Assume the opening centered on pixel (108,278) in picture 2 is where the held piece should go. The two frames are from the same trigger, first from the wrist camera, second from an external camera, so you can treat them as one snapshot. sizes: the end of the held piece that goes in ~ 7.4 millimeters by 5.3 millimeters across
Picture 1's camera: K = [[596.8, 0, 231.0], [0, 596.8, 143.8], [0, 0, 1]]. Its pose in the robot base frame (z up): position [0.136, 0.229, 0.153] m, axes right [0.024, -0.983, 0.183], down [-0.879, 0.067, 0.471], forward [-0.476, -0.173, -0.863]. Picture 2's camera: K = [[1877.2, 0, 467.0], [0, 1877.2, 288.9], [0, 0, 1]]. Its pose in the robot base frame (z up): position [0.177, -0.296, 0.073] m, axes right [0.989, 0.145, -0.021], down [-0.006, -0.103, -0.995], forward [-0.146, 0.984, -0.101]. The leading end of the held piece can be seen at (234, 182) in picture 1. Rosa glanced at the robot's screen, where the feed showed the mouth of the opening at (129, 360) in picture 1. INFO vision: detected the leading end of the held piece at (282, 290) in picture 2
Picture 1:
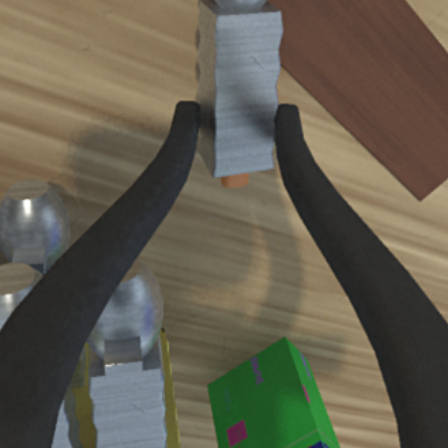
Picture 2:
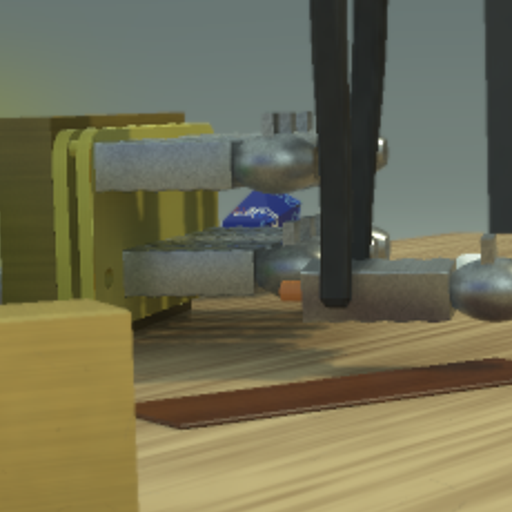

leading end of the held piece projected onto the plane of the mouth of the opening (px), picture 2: (72, 292)
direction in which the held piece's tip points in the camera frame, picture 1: [-0.02, 0.88, 0.48]
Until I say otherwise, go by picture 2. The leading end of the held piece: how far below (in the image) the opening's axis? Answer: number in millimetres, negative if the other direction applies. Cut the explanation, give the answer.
3.9
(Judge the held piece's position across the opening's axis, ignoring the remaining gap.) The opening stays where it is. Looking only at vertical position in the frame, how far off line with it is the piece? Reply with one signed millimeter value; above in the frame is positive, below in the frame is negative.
-3.9 mm
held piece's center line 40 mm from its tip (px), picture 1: (239, 36)
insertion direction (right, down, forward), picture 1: [-0.02, 0.88, 0.48]
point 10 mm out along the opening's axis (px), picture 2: (141, 278)
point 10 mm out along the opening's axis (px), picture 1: (127, 336)
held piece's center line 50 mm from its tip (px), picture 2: (463, 289)
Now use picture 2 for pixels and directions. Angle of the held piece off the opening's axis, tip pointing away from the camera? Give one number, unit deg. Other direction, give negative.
0
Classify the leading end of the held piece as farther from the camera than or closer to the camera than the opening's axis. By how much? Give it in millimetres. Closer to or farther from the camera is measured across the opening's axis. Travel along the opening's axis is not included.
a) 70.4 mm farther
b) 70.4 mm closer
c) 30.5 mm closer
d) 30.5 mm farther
c
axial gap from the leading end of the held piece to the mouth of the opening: 60.1 mm
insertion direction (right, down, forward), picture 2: [-0.99, 0.01, 0.15]
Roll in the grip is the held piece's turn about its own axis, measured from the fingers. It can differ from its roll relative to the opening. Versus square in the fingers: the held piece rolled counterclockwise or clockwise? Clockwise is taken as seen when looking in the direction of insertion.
counterclockwise
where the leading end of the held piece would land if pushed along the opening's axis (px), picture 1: (229, 345)
